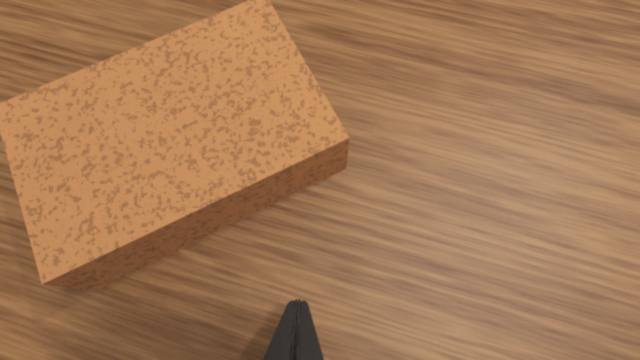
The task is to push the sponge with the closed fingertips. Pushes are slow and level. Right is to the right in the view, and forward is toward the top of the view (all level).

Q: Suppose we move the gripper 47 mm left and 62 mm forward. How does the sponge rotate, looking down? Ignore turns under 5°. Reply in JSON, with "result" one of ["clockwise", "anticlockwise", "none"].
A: {"result": "none"}

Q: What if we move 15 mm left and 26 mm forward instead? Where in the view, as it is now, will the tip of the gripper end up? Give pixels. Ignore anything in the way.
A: [256, 228]
